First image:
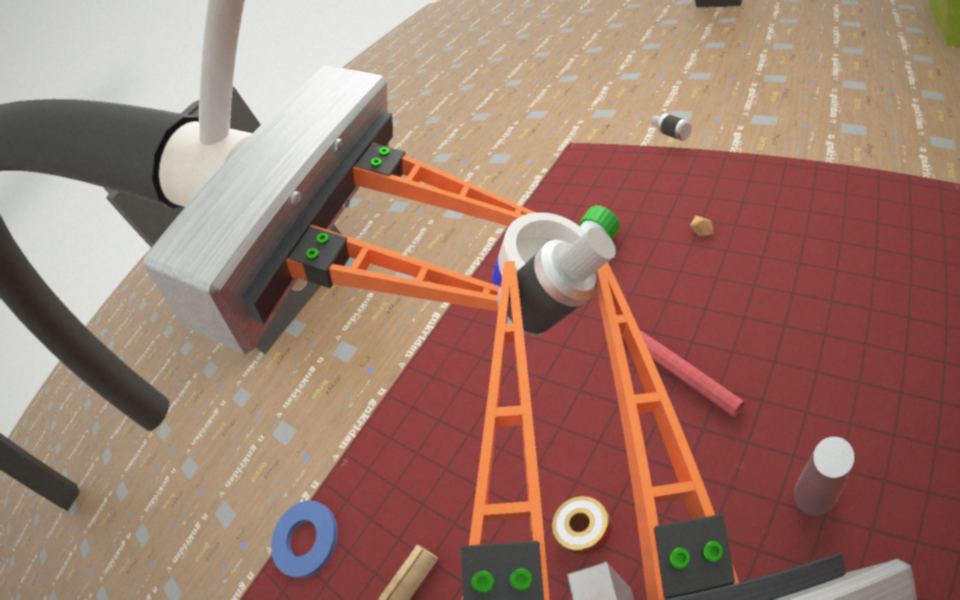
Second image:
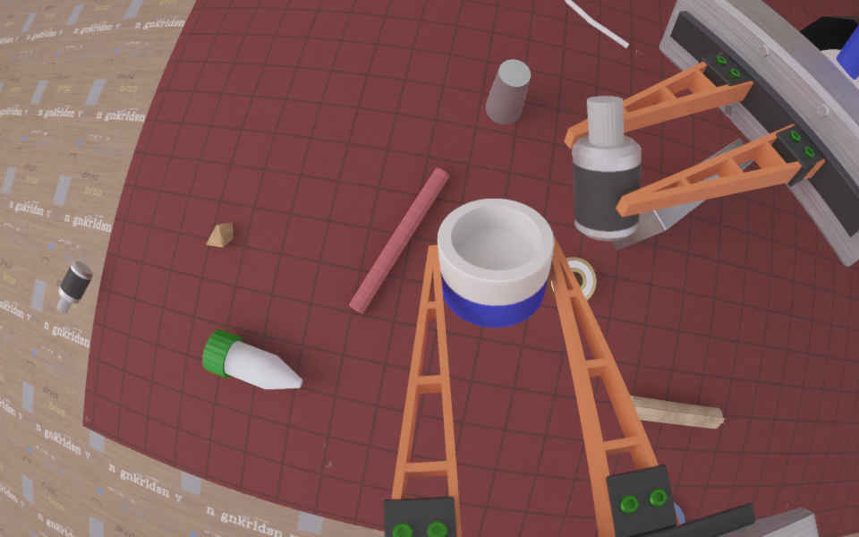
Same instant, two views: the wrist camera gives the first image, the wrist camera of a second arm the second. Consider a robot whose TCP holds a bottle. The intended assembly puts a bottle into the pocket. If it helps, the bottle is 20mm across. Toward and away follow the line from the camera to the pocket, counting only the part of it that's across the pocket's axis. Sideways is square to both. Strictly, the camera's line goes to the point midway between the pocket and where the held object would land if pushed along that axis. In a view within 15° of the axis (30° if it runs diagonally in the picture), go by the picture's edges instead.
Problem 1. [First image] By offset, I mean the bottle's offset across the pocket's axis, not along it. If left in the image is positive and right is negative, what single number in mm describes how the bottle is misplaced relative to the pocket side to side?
+1.0 mm
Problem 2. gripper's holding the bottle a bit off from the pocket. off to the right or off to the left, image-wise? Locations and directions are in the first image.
to the left
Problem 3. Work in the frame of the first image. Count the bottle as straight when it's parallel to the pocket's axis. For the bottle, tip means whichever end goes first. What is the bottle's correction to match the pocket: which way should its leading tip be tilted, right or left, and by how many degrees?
Right, 18 degrees
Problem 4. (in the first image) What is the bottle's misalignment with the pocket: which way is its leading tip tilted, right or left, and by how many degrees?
Left, 18 degrees
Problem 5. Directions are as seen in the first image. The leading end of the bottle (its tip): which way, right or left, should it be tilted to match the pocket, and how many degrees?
Right, 18°
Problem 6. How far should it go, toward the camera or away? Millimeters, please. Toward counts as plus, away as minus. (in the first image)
-34.2 mm
